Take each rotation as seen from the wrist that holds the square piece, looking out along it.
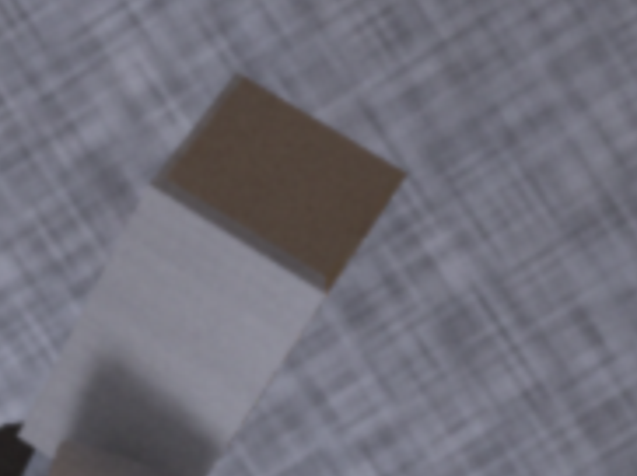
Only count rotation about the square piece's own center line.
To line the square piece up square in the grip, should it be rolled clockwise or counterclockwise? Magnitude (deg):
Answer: 15° clockwise
